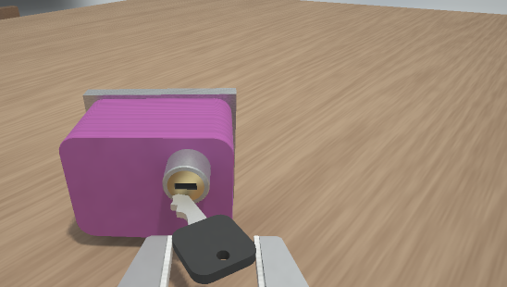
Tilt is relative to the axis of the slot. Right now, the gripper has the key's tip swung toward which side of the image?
Left

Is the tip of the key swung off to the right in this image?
No.

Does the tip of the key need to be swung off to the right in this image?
Yes.

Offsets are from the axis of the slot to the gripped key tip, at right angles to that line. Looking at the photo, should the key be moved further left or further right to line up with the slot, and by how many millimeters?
Further right, 3 mm

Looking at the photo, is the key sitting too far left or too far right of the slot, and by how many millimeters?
Too far left, 3 mm

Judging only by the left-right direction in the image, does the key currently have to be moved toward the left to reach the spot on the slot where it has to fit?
No

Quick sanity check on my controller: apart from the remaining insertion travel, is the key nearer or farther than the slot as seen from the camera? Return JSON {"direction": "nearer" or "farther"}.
{"direction": "farther"}

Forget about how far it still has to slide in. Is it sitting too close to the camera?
No

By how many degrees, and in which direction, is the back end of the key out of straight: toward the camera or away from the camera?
9°, toward the camera

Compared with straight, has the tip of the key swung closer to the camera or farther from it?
farther

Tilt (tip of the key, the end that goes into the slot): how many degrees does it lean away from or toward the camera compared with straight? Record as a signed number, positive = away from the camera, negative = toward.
9°
